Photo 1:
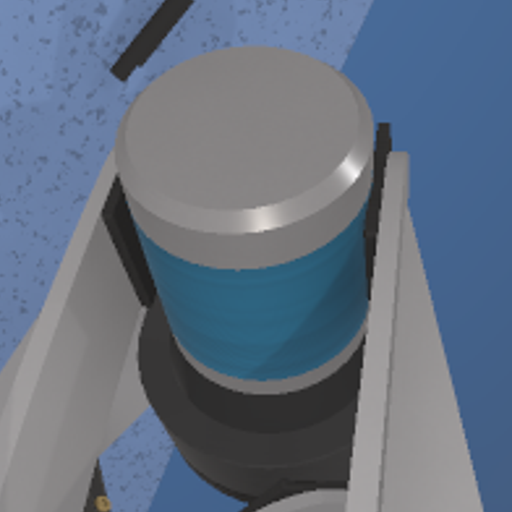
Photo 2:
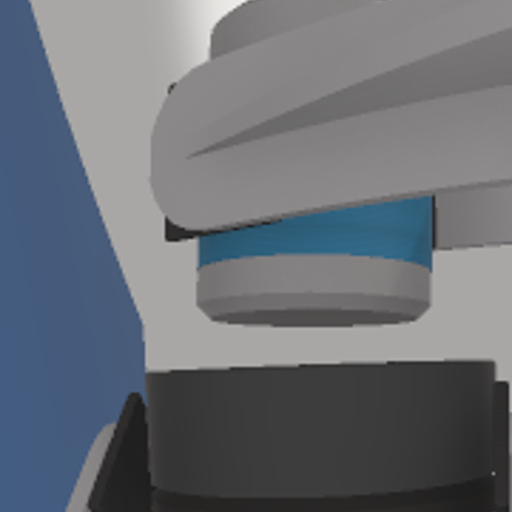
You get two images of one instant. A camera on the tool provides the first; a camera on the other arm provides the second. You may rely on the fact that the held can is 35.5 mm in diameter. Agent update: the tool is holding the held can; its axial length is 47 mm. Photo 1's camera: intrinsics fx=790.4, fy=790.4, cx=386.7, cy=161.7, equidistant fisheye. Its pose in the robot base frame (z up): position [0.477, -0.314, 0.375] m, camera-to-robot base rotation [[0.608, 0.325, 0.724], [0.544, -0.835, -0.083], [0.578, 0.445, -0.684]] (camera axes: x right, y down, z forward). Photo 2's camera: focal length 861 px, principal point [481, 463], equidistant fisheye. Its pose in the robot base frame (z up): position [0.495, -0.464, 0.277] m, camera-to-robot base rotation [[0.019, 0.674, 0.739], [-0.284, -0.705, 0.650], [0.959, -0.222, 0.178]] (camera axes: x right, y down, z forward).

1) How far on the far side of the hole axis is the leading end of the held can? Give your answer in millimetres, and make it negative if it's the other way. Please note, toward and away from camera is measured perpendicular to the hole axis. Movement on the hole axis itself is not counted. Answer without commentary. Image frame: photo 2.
+1

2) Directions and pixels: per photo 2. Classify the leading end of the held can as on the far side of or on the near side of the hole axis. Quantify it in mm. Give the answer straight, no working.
Far side, 1 mm

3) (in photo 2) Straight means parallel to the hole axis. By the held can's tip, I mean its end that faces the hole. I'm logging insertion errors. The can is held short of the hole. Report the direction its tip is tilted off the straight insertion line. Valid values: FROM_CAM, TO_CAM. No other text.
TO_CAM
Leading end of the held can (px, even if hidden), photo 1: [270, 310]
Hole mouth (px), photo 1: [274, 335]
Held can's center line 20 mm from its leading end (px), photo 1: [259, 242]
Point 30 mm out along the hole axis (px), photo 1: [249, 234]
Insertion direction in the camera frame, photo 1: [0.02, 0.69, 0.72]
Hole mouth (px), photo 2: [320, 364]
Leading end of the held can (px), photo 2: [313, 319]
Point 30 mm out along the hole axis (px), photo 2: [317, 167]
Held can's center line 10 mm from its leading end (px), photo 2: [314, 253]
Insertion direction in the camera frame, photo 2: [0.02, 0.99, 0.12]
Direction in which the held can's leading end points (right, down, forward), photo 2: [0.00, 1.00, 0.08]
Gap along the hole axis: 7 mm
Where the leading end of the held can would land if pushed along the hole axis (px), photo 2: [315, 364]
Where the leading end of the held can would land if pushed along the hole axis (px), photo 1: [275, 330]

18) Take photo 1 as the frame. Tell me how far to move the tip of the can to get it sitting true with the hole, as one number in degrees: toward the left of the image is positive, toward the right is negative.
-2°

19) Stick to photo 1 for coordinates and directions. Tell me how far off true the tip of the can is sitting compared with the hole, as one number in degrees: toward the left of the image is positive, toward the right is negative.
2°
